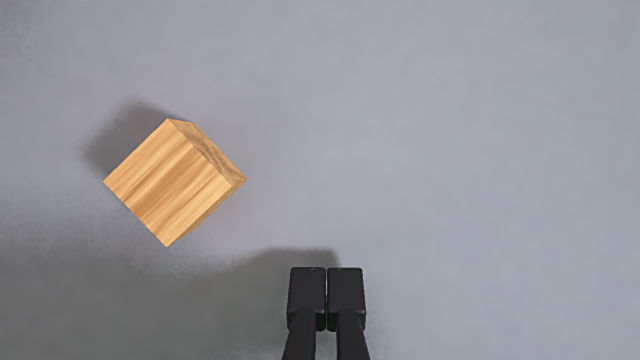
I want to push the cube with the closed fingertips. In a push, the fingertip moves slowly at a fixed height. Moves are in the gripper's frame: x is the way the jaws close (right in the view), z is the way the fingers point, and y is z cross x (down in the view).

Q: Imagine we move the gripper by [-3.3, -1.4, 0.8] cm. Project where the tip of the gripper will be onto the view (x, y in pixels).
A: [195, 211]

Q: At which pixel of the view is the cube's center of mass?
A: [181, 180]

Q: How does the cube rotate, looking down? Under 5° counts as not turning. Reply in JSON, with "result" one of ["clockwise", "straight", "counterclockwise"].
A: {"result": "clockwise"}

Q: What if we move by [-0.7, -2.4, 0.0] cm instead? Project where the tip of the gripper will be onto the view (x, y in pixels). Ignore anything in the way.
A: [295, 197]

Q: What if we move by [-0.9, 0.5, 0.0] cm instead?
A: [291, 291]

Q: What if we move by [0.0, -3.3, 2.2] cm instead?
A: [327, 121]

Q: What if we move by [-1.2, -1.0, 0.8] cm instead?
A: [280, 226]
